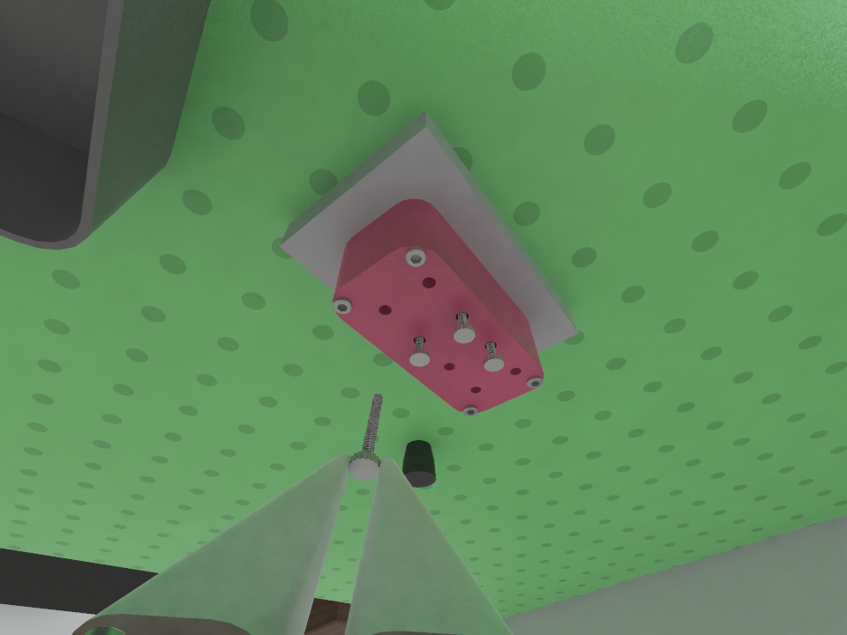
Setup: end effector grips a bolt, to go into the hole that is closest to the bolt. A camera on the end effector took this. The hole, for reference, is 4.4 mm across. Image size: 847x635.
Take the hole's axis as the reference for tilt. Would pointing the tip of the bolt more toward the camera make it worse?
No
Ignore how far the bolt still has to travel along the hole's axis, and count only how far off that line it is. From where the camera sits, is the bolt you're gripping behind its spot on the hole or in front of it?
Behind
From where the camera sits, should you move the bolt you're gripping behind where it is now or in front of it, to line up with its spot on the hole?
In front
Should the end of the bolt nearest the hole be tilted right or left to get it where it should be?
left
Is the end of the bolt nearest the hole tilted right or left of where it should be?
right
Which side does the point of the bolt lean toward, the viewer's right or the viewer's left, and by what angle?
The viewer's right, 4°
